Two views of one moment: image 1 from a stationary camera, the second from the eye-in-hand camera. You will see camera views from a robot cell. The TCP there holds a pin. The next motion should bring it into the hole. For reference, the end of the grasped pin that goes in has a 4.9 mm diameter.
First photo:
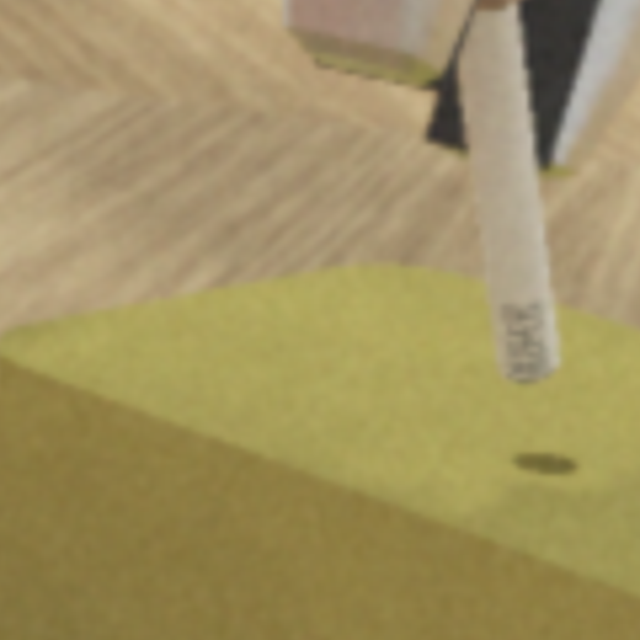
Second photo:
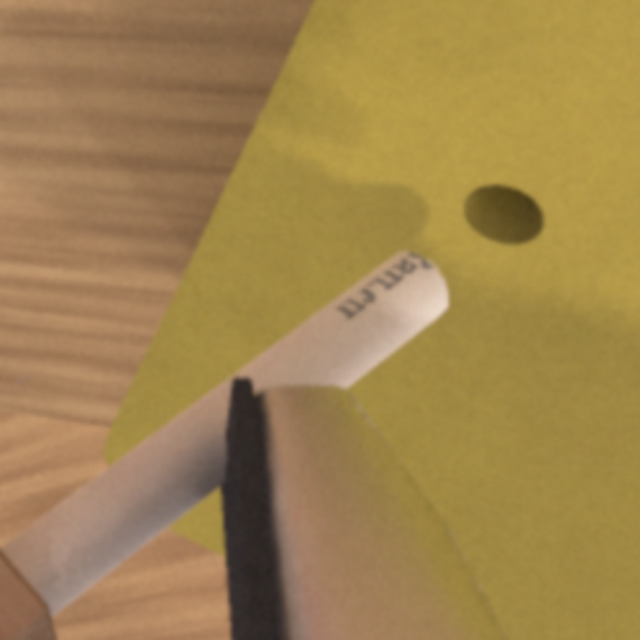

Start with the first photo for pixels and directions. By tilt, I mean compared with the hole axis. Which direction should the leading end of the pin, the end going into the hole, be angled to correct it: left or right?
left
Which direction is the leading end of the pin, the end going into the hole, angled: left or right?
right
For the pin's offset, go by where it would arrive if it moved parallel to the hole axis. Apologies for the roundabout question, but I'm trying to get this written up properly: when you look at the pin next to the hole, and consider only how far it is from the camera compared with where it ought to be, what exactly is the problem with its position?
It's too close to the camera
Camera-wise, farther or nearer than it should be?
Nearer
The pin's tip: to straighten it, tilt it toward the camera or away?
Toward, by 23°.
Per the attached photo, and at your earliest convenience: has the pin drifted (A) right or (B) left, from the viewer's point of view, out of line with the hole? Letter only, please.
B
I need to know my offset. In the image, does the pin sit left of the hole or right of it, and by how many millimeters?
Left of it, 2.0 mm
